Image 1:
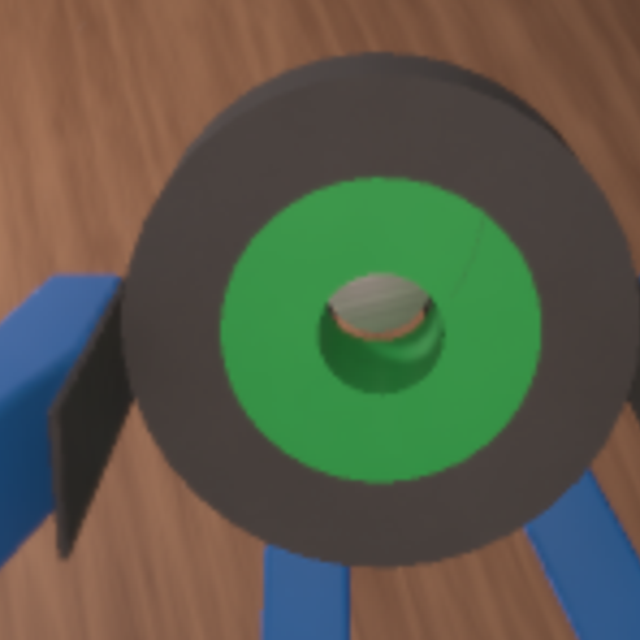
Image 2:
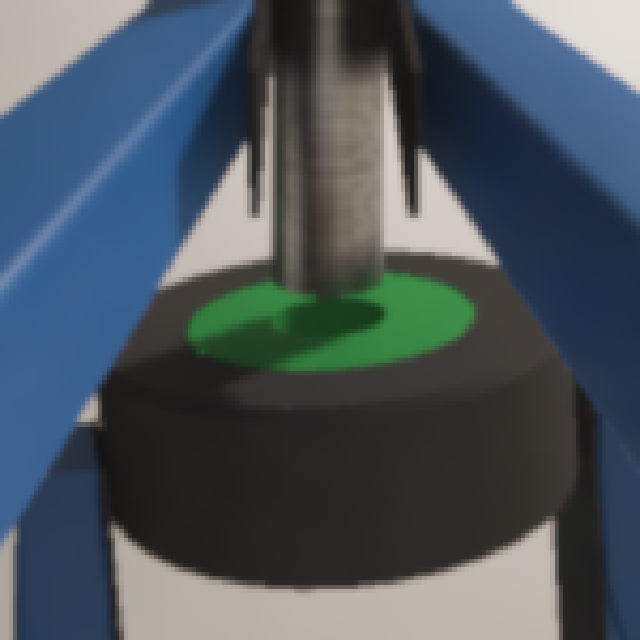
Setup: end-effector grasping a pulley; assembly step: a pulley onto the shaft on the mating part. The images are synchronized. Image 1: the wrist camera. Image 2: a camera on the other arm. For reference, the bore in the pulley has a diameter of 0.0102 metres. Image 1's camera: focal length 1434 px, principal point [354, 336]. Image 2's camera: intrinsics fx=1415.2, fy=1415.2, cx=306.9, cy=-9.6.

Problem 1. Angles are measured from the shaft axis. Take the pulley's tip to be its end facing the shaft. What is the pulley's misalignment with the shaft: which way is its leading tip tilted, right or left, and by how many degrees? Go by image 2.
Left, 4 degrees

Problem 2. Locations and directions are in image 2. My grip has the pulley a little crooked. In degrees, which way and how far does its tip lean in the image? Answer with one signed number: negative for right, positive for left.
4°

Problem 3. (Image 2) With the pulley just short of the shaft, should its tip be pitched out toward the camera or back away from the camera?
Out toward the camera

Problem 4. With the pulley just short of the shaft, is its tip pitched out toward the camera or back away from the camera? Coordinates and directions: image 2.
Back away from the camera
